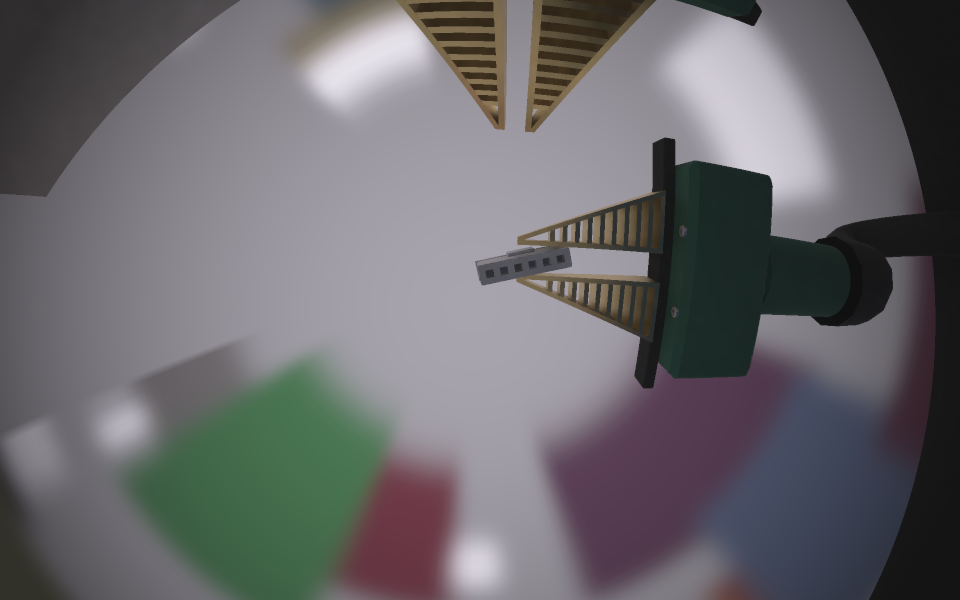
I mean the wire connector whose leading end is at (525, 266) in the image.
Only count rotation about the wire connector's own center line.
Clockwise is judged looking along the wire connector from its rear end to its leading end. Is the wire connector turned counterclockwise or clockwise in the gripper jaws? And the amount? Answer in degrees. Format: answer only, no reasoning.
clockwise, 13°
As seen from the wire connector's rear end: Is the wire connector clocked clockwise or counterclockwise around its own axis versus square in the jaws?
clockwise
